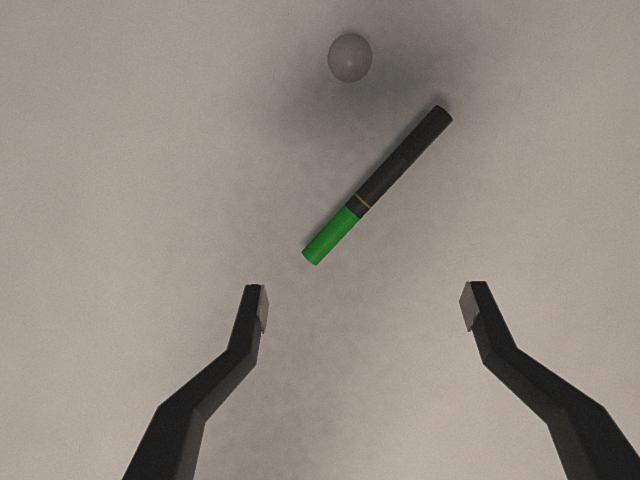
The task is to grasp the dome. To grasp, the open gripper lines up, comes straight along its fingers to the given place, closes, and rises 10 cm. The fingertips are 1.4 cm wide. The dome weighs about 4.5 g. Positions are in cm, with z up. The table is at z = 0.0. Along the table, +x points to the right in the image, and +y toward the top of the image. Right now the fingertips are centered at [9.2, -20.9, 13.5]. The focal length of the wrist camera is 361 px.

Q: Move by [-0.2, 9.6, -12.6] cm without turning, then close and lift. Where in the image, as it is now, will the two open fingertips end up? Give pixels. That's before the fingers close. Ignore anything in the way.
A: [292, 90] and [408, 86]

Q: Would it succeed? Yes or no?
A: No

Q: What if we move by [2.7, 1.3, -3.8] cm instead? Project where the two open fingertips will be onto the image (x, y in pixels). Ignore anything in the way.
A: [332, 240] and [493, 237]

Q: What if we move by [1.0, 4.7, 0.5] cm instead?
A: [285, 180] and [507, 173]

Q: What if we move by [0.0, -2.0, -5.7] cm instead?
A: [286, 287] and [424, 285]

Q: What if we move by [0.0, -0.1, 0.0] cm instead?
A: [267, 295] and [461, 292]

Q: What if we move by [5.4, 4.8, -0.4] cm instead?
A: [404, 175] and [617, 169]

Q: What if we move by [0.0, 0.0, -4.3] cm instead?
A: [282, 261] and [433, 259]

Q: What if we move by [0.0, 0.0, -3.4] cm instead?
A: [279, 267] and [438, 264]
